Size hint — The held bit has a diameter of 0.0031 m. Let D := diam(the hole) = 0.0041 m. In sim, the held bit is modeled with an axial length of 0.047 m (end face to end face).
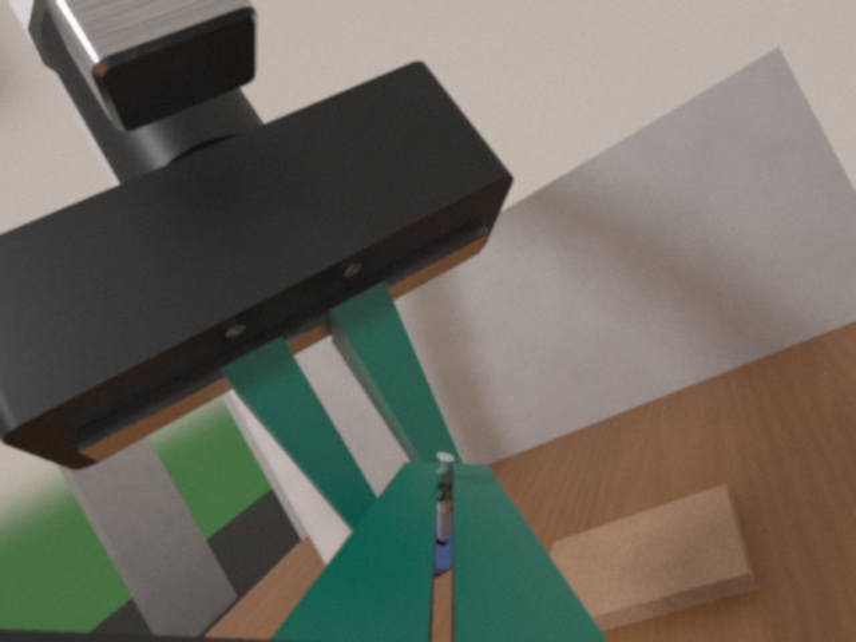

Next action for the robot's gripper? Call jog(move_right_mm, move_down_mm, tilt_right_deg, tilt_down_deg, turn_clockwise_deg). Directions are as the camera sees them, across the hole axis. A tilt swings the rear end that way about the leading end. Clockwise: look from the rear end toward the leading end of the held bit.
jog(0.0, -0.1, 6, 8, 0)
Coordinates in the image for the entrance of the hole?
(442, 536)
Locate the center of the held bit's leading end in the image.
(444, 534)
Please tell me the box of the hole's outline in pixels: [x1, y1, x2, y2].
[433, 527, 450, 546]
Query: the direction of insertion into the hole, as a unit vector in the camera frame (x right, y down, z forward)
[-0.08, 0.43, 0.90]
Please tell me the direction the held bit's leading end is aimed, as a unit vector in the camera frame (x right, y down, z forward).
[0.02, 0.56, 0.83]
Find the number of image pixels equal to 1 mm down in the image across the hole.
4.4
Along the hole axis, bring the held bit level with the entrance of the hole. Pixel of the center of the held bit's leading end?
(442, 537)
